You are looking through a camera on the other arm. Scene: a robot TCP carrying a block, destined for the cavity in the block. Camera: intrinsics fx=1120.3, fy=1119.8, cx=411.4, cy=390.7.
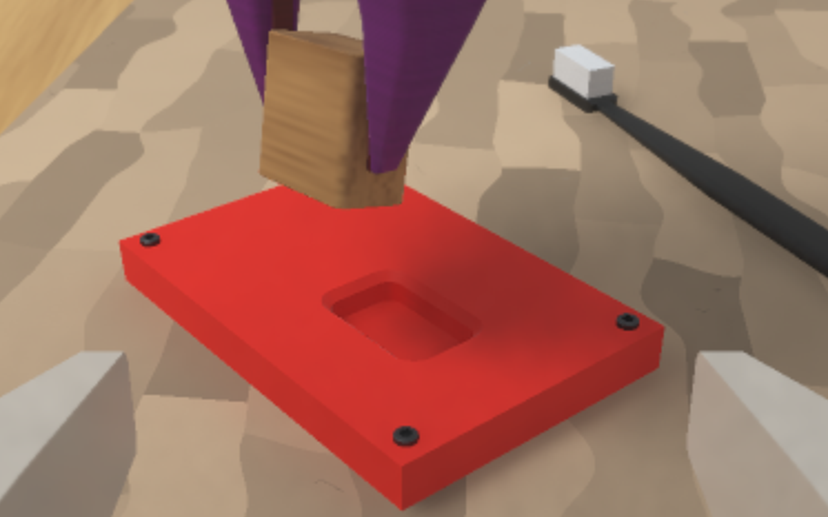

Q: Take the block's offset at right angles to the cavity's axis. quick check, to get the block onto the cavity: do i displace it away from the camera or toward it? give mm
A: away from the camera, 4 mm
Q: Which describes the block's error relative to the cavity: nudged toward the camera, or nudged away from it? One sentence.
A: It's nudged toward the camera.
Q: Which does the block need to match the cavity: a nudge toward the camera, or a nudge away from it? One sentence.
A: It needs a nudge away from the camera.
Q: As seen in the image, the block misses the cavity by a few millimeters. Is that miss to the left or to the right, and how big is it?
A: To the left, 14 mm
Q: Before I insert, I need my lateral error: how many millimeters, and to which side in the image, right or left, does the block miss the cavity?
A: 14 mm, left
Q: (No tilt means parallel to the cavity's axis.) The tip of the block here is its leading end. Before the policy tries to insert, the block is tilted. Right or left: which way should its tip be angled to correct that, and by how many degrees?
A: Right, 8 degrees
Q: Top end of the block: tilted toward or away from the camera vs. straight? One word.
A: away
